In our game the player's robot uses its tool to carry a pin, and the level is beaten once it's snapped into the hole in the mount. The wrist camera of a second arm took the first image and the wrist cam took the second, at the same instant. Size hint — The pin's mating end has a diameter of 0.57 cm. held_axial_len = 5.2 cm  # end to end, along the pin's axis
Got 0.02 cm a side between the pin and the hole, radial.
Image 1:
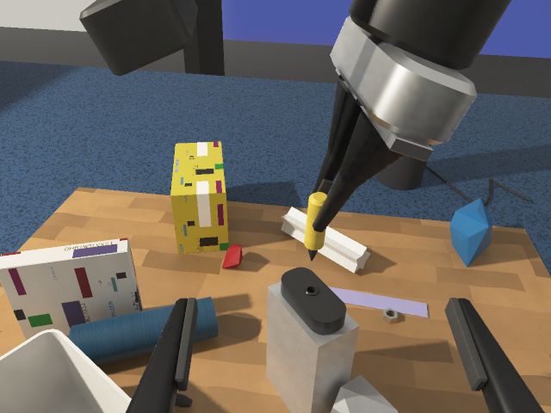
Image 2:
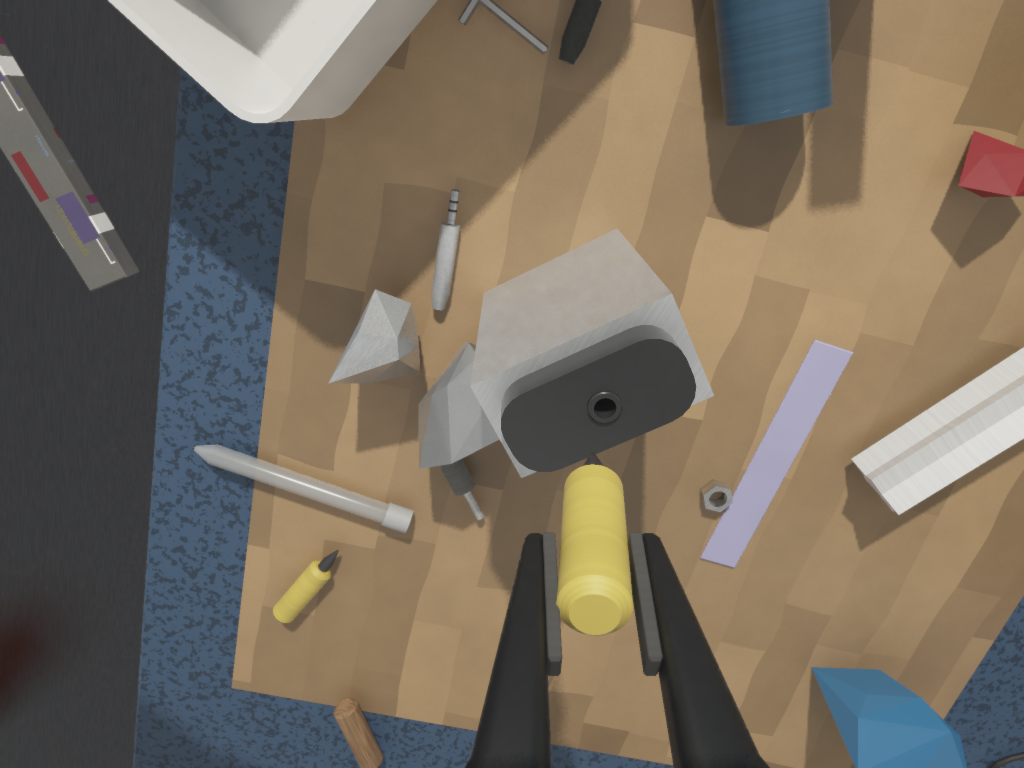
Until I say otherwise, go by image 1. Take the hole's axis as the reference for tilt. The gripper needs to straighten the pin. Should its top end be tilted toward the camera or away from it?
away

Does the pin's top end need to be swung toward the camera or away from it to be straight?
The top end needs to be swung away from the camera.

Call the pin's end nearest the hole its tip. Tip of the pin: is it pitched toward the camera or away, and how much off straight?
Away, 6°

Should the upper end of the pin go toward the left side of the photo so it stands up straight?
Yes

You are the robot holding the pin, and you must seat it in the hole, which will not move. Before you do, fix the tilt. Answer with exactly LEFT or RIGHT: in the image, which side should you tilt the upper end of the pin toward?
LEFT

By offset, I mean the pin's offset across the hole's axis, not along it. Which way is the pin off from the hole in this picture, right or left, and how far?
Left, 1.6 mm

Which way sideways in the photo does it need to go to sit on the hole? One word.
right

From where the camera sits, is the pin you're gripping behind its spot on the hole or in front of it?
In front
